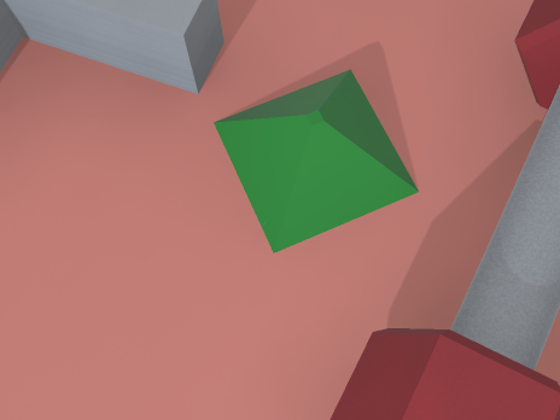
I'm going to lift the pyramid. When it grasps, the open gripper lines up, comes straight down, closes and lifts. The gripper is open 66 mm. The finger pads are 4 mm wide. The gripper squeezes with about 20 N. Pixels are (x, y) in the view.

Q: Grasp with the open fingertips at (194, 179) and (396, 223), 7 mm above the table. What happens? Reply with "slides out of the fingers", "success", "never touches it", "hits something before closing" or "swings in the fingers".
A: slides out of the fingers
